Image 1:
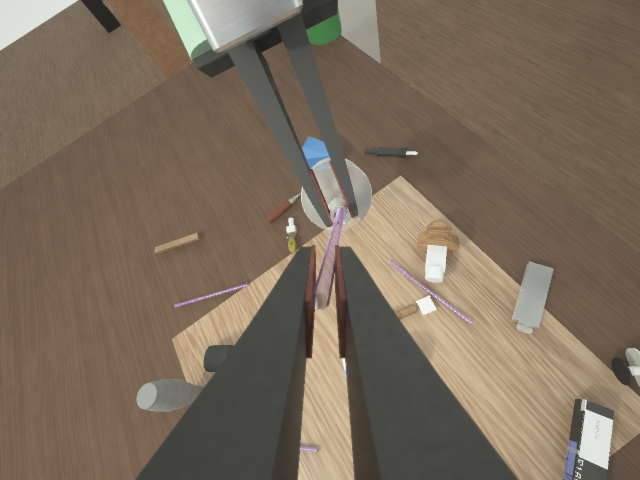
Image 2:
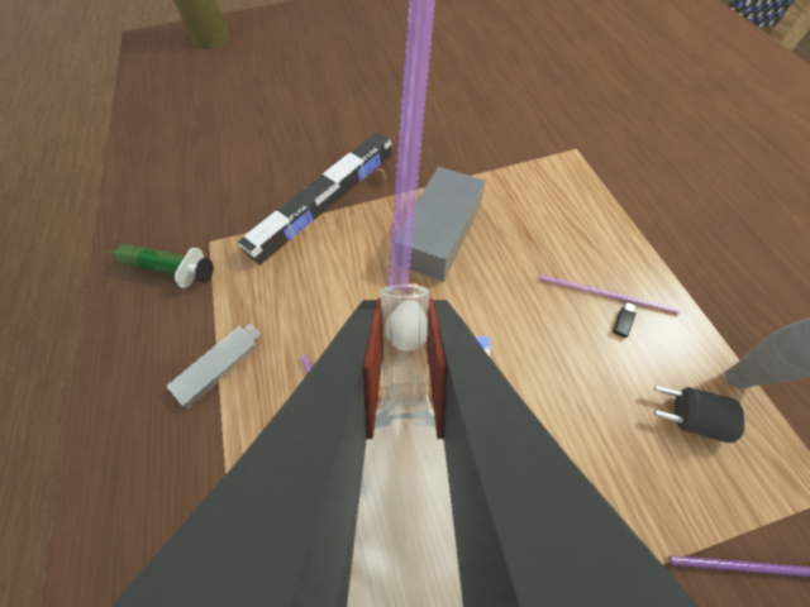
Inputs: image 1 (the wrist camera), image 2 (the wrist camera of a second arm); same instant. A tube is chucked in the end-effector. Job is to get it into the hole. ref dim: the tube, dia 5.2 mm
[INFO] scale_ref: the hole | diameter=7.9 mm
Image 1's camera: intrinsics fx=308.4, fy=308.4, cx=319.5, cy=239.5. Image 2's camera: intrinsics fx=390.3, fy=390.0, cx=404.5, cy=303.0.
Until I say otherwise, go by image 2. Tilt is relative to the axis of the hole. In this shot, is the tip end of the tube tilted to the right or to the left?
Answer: It's tilted to the left.

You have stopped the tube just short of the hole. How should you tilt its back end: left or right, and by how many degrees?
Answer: Left, 5°

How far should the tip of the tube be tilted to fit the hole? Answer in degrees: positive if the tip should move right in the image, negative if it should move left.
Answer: +5°

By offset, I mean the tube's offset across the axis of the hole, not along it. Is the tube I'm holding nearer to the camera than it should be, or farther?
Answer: It's nearer than it should be.

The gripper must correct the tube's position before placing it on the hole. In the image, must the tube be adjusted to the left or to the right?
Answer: To the right

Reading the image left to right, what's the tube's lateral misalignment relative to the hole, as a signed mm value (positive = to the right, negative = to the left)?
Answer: -1.9 mm

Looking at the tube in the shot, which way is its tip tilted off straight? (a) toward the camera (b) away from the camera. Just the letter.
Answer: b

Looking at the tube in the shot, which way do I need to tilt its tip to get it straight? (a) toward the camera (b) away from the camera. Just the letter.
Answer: a

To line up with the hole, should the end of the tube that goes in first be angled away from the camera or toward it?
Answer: toward
